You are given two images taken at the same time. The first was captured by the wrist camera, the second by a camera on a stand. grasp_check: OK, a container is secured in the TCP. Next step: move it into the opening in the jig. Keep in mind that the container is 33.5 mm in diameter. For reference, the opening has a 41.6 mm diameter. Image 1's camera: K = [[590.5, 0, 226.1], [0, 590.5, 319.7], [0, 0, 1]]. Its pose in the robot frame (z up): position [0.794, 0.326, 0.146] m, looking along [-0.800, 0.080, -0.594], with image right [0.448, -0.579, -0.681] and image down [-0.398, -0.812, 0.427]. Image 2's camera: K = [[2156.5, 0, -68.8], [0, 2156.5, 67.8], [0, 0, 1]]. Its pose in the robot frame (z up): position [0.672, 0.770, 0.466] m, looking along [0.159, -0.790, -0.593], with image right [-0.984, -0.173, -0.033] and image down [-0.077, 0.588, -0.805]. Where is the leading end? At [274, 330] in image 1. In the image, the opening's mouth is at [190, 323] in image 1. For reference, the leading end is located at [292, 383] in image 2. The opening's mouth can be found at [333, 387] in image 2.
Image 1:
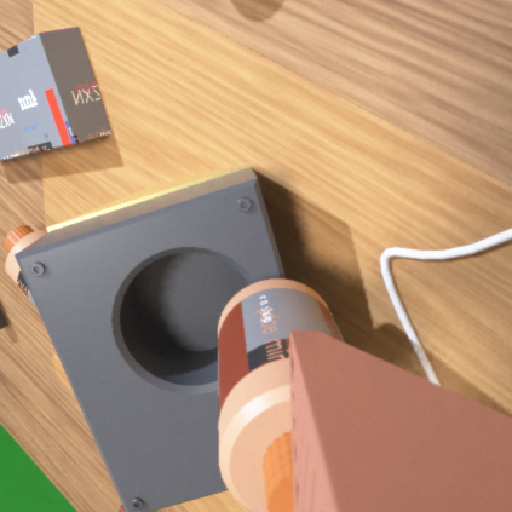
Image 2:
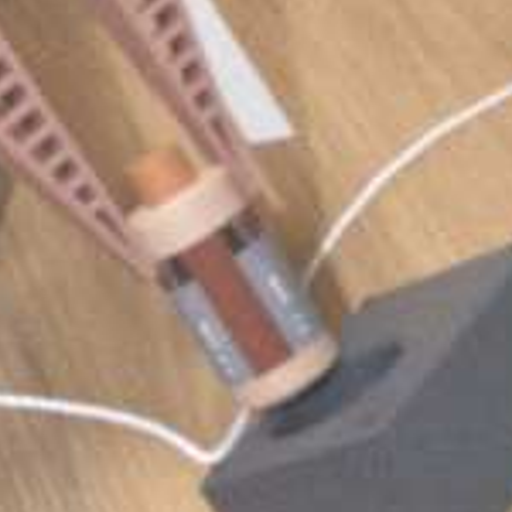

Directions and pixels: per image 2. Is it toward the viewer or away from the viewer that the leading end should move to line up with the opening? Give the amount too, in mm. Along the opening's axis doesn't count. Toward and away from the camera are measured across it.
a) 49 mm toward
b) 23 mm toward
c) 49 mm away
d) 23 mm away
b
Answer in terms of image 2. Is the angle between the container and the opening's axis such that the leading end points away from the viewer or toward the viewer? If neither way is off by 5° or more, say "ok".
ok
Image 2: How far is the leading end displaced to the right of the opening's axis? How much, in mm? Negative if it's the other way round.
-8
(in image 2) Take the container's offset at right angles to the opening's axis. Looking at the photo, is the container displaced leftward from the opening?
Yes
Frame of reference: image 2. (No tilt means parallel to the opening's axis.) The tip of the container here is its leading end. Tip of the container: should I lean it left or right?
Right.
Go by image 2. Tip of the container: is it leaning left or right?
Left.
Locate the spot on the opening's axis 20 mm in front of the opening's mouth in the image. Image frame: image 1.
[186, 348]
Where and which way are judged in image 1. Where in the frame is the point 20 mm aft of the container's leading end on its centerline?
[282, 362]
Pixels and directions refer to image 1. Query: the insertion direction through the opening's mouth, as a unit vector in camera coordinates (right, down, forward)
[-0.01, -0.32, 0.95]
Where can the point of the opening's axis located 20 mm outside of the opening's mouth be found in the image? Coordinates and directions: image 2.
[289, 327]
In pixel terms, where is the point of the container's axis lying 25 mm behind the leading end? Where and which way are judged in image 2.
[244, 307]
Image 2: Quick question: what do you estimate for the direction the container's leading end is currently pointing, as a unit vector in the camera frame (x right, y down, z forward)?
[0.53, 0.85, 0.00]
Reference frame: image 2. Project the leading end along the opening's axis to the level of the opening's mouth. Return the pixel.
[295, 387]
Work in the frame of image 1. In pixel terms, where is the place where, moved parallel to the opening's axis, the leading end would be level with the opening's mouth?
[274, 329]
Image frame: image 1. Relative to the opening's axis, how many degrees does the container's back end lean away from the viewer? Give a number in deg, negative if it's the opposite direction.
4.4
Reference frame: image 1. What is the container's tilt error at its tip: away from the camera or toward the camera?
The tip is off by 4.4° toward the camera.
